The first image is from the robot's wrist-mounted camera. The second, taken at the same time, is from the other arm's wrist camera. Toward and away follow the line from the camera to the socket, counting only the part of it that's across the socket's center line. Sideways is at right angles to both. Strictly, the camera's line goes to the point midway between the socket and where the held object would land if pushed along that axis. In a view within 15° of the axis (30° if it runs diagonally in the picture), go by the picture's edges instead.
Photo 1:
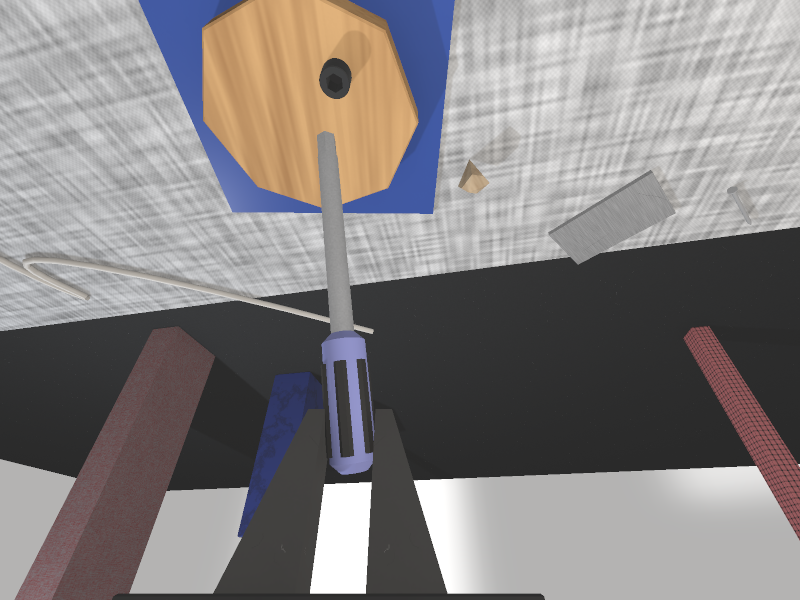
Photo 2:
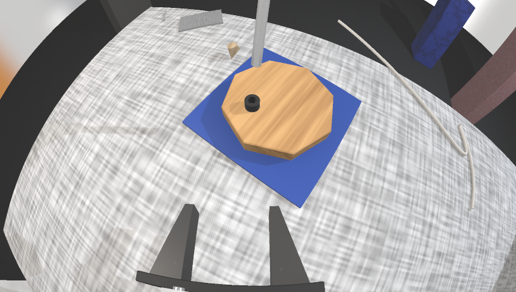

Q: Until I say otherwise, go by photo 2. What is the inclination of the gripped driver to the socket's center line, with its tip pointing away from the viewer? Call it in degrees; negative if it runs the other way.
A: -21
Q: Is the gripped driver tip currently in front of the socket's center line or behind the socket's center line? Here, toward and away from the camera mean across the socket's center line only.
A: behind
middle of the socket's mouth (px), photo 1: (334, 83)
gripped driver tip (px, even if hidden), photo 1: (326, 137)
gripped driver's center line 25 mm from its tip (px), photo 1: (330, 190)
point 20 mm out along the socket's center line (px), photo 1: (329, 102)
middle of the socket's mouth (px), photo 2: (252, 99)
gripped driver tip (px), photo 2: (256, 65)
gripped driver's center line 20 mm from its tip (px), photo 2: (259, 40)
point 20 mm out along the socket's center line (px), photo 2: (251, 85)
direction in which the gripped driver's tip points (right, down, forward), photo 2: [-0.11, 0.70, 0.70]
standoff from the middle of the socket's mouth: 37.4 mm
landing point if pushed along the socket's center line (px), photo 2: (256, 95)
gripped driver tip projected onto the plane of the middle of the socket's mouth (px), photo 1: (336, 96)
